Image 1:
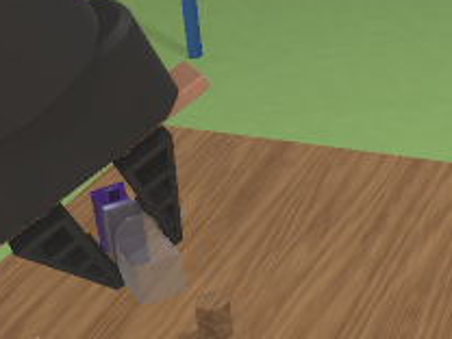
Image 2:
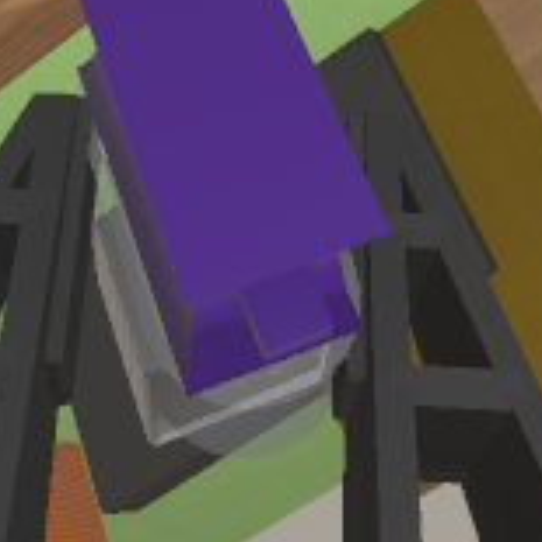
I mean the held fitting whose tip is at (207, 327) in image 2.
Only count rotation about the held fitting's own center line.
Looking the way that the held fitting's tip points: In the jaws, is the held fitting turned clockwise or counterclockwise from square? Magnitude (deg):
23.4° counterclockwise
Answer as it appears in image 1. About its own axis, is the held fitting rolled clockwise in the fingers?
Yes
